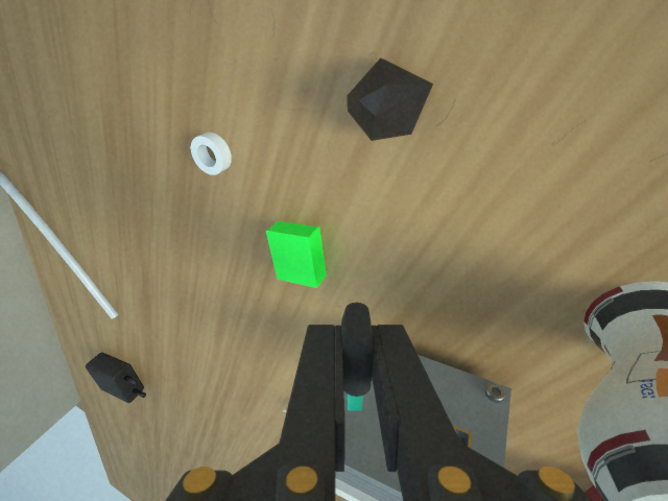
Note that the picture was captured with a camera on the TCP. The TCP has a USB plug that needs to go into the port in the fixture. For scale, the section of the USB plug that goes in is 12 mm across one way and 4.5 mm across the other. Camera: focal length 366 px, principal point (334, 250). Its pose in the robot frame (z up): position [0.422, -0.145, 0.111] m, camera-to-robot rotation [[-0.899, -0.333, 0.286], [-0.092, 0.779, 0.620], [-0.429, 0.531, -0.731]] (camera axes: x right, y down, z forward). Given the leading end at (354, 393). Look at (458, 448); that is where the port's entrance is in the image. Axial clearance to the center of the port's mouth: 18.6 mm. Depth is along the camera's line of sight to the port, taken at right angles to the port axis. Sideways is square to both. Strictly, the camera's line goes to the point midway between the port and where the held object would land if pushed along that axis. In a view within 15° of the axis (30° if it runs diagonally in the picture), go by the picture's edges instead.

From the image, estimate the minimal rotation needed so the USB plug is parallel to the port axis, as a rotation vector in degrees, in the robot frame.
[-1, 0, -1]
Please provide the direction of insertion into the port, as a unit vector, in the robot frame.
[-0.10, 1.00, 0.00]
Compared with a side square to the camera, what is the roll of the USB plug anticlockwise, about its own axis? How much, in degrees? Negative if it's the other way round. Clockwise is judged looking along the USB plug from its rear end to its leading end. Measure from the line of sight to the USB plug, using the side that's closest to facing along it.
5.3
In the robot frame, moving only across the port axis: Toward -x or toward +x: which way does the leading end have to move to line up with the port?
-x
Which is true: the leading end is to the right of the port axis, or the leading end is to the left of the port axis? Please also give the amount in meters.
Left, 0.036 m
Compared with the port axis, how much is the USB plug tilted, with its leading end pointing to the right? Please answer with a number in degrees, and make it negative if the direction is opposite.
0.7
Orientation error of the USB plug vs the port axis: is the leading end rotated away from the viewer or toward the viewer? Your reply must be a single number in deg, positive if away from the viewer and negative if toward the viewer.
-1.0
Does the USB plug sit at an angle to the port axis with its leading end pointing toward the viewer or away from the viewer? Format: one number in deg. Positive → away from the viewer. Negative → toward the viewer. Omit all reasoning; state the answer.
-1.0
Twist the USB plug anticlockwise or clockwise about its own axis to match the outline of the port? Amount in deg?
Clockwise, 25.4 degrees
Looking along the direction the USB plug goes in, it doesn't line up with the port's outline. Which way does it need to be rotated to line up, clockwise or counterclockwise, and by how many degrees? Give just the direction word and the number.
clockwise 25.4
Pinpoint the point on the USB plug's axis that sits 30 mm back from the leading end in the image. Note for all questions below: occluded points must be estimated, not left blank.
(357, 328)
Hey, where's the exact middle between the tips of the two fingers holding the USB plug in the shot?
(355, 343)
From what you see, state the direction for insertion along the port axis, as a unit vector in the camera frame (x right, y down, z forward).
[-0.01, 0.81, 0.59]
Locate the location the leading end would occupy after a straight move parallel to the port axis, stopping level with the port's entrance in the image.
(352, 424)
